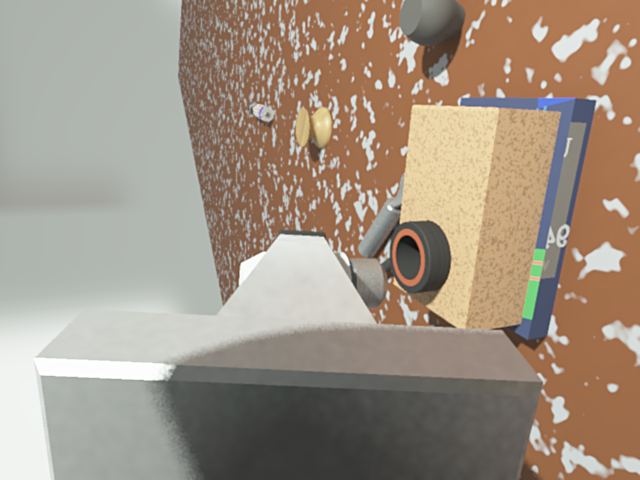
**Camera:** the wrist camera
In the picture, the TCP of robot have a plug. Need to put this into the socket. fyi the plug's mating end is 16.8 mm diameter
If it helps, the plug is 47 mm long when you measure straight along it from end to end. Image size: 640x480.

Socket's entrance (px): (407, 257)
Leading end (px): (381, 283)
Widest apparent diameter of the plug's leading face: 35 px
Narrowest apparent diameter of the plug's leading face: 13 px
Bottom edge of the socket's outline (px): (410, 280)
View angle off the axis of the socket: 56.9°
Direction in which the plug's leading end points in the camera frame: [0.97, 0.01, 0.25]
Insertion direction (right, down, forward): [0.92, -0.06, 0.38]
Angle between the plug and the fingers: 77.4°
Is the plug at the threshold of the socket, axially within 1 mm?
No
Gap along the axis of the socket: 19.0 mm
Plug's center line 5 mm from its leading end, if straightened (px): (368, 284)
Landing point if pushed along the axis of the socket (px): (427, 278)
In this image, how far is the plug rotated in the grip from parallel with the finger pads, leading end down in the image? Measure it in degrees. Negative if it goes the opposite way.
1.5
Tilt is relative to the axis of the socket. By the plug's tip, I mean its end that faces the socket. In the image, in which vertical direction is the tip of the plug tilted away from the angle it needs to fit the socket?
Down
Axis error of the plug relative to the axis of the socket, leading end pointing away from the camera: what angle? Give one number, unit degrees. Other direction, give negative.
-7.4
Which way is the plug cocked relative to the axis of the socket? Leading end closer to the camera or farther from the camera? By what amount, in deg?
Closer, 7.4°
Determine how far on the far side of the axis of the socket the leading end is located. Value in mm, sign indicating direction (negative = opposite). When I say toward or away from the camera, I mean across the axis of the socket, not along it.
-11.2
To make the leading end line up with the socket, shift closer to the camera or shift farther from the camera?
Farther
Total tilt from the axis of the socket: 8.9°
